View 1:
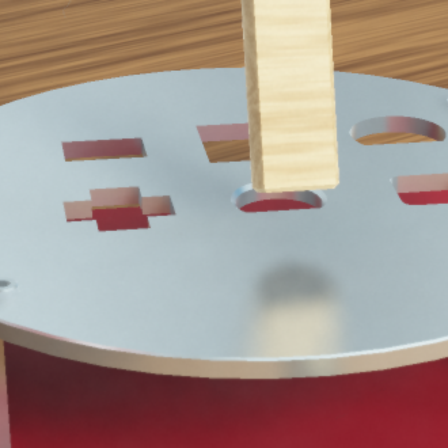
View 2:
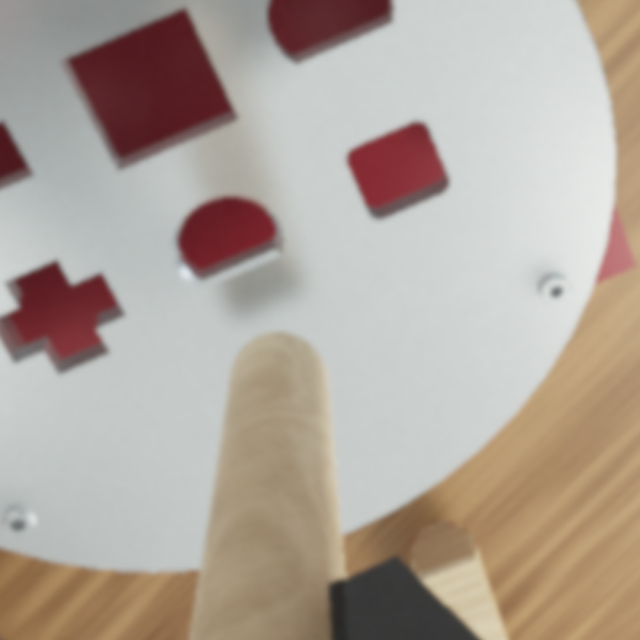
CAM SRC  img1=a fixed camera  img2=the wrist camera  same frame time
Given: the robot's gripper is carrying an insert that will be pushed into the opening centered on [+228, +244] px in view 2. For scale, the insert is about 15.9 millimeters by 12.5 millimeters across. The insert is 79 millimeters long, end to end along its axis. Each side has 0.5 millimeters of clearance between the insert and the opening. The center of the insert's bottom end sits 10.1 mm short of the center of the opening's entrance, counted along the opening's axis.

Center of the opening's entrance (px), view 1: (278, 198)
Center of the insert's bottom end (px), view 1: (295, 189)
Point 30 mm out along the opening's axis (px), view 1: (279, 49)
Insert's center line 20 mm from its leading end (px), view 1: (289, 79)
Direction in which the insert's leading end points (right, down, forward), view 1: [0.05, 0.99, 0.13]
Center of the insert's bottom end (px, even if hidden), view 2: (278, 380)
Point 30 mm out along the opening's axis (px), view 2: (242, 379)
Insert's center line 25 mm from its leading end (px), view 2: (276, 464)
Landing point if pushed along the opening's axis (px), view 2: (271, 336)
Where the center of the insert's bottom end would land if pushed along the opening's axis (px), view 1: (295, 240)
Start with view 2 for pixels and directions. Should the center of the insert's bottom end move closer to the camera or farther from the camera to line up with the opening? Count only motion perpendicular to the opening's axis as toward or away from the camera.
Closer
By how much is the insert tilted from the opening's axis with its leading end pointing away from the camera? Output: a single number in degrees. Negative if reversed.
19
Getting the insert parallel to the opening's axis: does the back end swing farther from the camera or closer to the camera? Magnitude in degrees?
19° farther
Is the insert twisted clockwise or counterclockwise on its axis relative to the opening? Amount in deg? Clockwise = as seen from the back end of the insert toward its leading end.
1° counterclockwise
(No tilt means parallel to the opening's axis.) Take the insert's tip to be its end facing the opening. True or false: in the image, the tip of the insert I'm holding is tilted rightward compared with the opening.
True
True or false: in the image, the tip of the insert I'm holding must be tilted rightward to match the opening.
False
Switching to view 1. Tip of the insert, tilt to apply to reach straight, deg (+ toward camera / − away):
-19°
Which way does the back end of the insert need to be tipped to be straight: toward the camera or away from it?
The back end needs to be tipped toward the camera.
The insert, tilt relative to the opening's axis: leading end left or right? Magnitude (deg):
3° right
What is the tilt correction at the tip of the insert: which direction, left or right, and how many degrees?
Left, 3°
